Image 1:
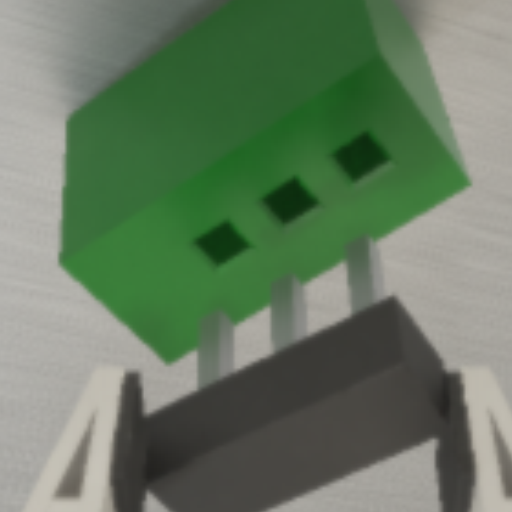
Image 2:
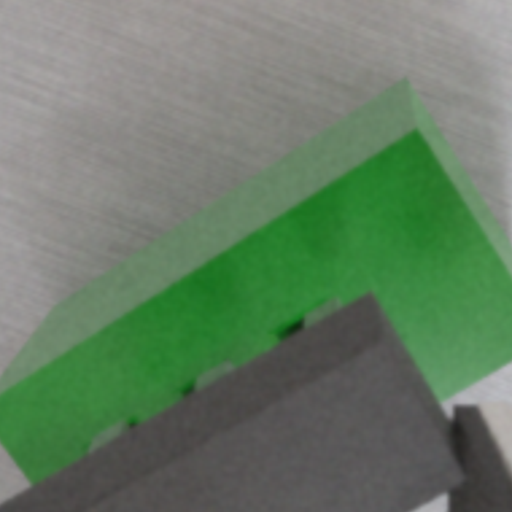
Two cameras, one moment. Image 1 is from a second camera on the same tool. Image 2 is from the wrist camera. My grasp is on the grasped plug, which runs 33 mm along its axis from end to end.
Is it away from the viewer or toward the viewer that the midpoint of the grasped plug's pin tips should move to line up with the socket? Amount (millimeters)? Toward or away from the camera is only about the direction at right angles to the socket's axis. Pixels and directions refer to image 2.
6.1 mm away
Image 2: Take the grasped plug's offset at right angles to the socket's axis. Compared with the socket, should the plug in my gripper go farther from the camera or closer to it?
It should go farther from the camera.
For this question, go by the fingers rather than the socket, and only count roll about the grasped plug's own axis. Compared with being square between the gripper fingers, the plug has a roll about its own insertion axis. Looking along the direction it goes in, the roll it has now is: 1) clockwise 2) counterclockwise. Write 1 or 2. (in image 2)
2
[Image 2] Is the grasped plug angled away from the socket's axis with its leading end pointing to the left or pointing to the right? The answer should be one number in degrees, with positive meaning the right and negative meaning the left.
-4
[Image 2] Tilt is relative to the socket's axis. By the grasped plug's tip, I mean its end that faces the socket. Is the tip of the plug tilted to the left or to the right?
The tip is tilted to the left.
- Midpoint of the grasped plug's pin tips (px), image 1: (287, 285)
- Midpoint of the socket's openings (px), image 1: (290, 205)
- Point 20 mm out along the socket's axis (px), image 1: (305, 293)
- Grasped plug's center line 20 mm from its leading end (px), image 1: (291, 383)
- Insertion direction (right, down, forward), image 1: [-0.10, -0.72, 0.69]
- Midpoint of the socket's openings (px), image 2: (218, 403)
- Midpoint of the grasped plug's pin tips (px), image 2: (222, 383)
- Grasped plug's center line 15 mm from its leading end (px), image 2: (218, 439)
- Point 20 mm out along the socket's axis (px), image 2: (197, 476)
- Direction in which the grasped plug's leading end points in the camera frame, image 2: [0.03, -0.31, 0.95]
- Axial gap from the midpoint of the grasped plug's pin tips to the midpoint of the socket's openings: 10.8 mm
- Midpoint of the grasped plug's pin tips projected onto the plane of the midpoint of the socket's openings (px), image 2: (232, 349)
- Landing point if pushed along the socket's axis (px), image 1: (280, 239)
